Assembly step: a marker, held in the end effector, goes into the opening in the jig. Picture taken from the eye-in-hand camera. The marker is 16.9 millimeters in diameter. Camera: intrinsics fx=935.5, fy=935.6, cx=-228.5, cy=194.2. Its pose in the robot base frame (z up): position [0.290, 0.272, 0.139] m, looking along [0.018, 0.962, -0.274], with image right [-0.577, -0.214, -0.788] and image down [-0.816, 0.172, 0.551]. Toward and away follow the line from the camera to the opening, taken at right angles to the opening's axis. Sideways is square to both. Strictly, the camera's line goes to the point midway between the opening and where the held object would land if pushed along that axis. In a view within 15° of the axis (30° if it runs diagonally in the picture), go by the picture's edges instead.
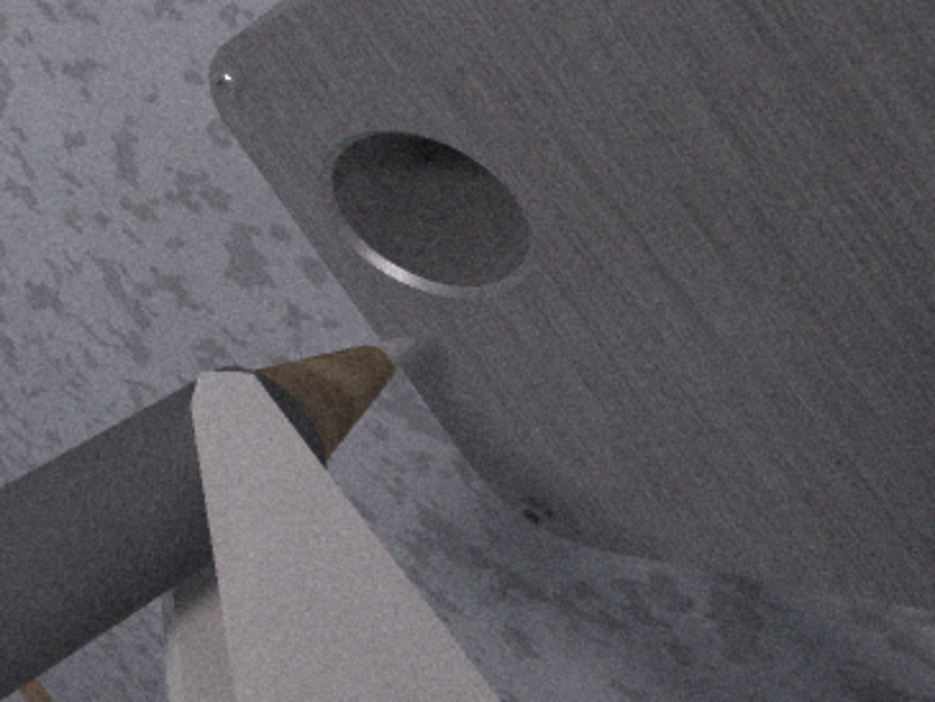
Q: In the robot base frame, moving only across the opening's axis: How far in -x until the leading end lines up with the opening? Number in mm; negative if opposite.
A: -15
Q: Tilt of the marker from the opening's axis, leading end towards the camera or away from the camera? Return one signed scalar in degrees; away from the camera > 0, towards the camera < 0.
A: 13
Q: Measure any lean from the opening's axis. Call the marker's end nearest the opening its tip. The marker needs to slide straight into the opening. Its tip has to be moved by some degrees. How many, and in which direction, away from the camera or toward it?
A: 13 degrees, toward the camera.
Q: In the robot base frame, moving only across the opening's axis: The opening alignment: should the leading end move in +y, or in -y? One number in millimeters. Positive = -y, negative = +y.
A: 7
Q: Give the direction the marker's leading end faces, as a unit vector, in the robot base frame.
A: [-0.24, 0.11, -0.96]
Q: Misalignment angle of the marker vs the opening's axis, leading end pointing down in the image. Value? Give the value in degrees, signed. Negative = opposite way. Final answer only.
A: 9
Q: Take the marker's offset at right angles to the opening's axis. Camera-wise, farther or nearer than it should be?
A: Farther
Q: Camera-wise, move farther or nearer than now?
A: Nearer
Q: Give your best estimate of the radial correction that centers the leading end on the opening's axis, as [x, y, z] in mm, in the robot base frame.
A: [14.6, -6.8, 0.0]
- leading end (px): (408, 342)
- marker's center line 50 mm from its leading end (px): (125, 512)
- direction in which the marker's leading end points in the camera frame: [0.87, -0.32, 0.37]
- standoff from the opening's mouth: 6 mm
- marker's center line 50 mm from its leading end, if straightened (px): (147, 600)
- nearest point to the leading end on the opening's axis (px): (387, 244)
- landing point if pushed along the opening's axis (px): (437, 314)
